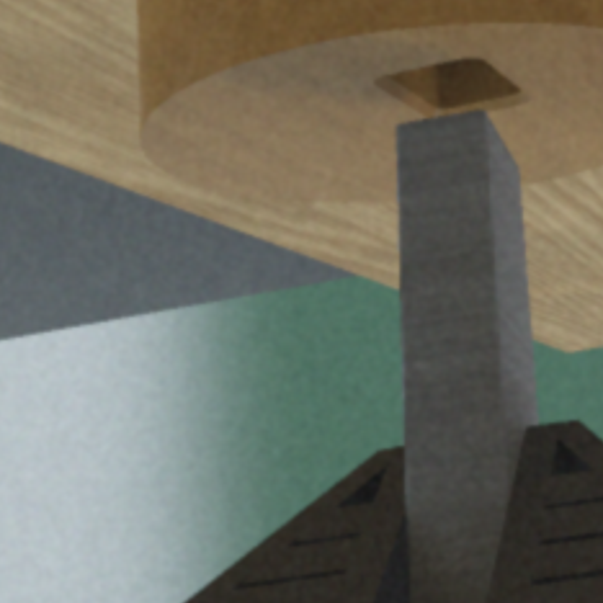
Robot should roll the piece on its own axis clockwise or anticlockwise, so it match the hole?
anticlockwise
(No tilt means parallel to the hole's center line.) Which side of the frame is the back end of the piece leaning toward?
Left
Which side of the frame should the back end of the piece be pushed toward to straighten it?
Right
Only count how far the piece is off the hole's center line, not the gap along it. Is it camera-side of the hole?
Yes.
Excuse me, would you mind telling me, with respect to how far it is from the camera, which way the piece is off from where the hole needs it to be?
Too near the camera
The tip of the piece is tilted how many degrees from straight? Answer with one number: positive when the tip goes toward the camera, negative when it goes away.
-10°
